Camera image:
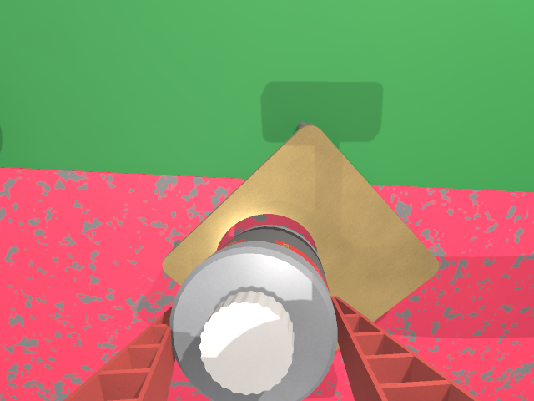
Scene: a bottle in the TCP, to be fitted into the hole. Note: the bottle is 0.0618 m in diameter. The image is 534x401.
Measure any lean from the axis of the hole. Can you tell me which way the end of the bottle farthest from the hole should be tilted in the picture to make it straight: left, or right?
Right
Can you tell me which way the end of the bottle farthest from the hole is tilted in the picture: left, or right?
Left
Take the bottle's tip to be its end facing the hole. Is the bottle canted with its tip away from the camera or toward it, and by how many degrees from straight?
Tip away from the camera, 17.6°
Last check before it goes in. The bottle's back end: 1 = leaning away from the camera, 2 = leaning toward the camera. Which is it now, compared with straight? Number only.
2
